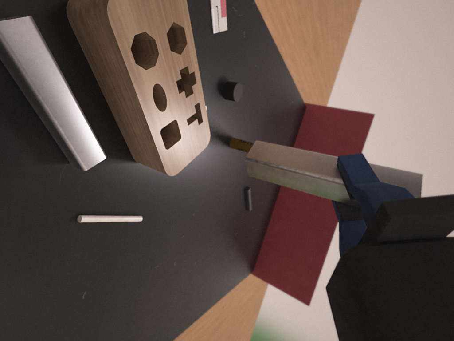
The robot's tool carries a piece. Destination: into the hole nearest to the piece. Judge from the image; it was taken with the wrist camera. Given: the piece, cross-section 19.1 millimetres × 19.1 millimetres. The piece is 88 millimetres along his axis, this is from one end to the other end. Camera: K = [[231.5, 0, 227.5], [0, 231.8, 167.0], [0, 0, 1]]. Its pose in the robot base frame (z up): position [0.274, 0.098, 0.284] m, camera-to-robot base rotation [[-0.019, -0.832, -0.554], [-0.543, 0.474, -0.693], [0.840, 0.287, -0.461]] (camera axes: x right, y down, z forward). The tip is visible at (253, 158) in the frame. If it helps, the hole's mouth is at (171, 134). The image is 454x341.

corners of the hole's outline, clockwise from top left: (159, 130), (176, 118), (182, 138), (166, 151)
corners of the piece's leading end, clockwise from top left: (257, 138), (260, 158), (248, 177), (244, 158)
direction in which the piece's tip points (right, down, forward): [-0.86, -0.24, 0.46]
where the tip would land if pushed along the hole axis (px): (172, 134)
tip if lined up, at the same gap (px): (252, 159)

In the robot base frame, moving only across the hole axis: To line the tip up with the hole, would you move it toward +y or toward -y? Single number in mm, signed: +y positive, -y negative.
1

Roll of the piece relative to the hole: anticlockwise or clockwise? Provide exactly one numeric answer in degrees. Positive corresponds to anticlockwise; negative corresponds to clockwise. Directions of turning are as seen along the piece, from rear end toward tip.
9

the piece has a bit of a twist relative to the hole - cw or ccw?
ccw

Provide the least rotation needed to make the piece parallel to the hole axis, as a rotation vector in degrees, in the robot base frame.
[-2, -2, 0]

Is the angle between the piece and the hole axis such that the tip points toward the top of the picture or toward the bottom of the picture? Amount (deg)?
down, 3°

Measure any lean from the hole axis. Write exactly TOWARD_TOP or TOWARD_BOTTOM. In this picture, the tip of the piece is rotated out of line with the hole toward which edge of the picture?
TOWARD_BOTTOM

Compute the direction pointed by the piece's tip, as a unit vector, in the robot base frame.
[-0.04, 0.03, -1.00]
